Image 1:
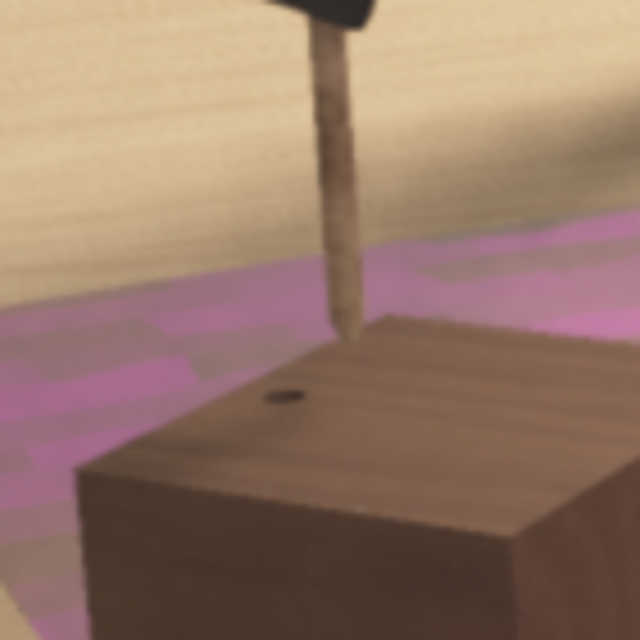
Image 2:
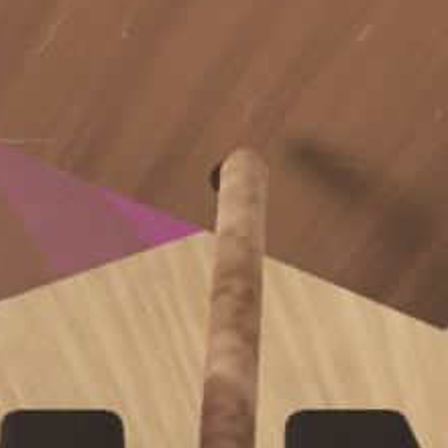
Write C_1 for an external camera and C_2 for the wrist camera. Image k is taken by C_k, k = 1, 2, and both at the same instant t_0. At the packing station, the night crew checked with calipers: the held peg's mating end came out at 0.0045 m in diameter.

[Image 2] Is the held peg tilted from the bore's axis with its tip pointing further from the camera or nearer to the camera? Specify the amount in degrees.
0 degrees
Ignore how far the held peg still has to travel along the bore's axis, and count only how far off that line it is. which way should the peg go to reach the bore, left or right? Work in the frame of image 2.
left
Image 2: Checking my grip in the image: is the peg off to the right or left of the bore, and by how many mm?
Right, 1.1 mm
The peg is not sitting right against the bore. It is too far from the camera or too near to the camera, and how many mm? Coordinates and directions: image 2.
Too near to the camera, by 8.4 mm.
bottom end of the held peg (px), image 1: (348, 341)
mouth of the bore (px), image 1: (284, 396)
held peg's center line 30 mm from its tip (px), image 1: (331, 92)
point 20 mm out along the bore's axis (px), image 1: (270, 235)
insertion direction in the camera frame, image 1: [0.07, 0.98, 0.20]
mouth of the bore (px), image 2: (234, 179)
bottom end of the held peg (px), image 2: (245, 155)
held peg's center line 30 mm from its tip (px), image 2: (231, 372)
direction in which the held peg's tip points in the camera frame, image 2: [0.13, -0.56, 0.82]
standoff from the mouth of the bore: 6.8 mm
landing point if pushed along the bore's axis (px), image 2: (244, 114)
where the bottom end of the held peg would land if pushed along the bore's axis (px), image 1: (353, 395)
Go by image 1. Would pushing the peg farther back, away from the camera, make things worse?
No
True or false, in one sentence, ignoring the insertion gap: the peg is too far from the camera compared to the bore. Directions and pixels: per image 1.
False, it is not too far from the camera.
